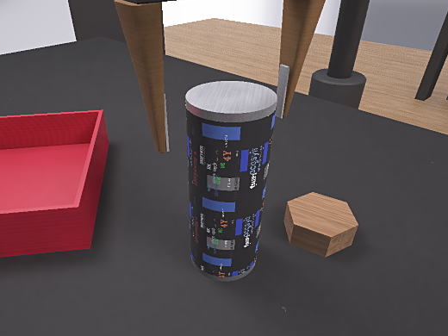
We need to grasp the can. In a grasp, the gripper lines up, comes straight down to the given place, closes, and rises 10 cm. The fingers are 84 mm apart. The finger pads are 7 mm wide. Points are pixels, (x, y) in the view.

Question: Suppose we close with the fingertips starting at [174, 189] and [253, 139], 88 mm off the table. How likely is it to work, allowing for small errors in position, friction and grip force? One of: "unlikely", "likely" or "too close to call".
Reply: likely
